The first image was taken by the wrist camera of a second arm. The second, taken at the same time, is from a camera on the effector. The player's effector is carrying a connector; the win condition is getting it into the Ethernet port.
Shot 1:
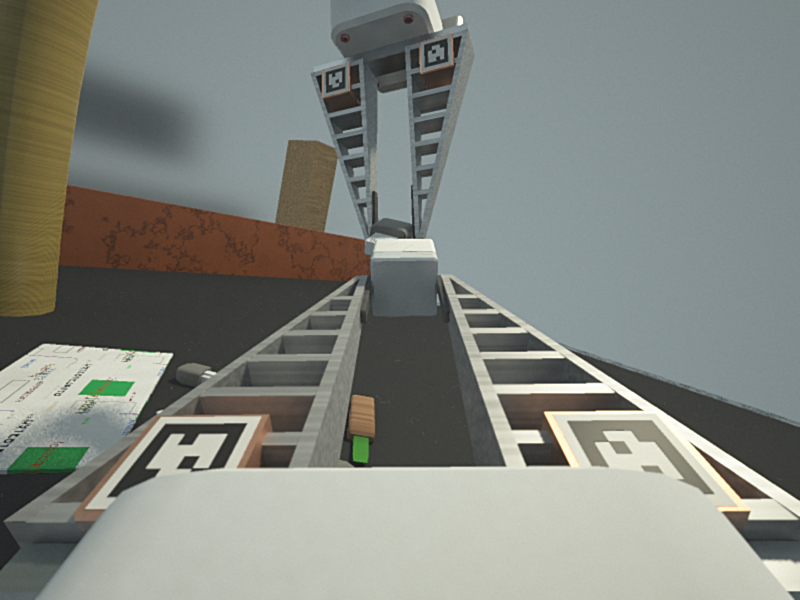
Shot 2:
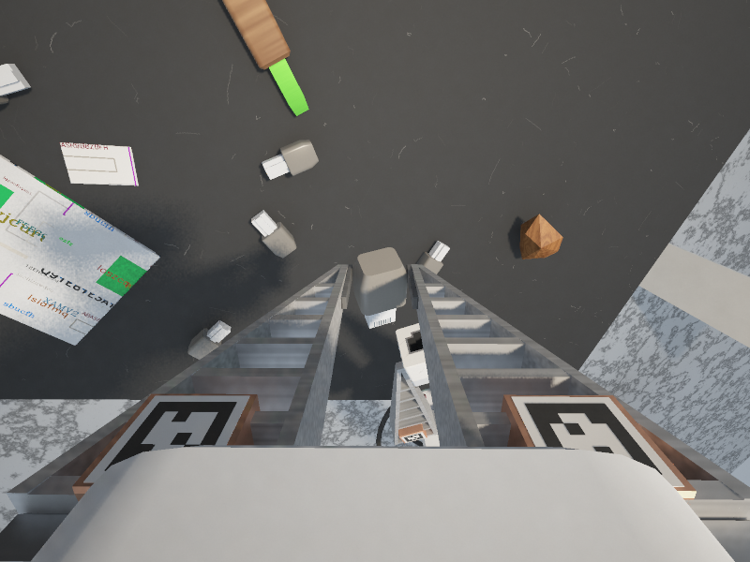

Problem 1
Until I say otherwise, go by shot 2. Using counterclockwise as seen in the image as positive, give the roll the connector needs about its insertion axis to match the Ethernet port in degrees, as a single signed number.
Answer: -10

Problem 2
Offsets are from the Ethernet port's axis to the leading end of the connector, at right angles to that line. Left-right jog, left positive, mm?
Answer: -12 mm

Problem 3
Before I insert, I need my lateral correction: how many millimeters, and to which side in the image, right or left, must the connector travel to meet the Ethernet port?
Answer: 12 mm, right

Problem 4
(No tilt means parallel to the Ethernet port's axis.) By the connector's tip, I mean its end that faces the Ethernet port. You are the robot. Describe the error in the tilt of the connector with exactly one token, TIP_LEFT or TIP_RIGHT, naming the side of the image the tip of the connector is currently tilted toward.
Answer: TIP_LEFT

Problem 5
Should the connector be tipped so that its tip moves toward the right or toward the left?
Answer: Its tip should move toward the right.
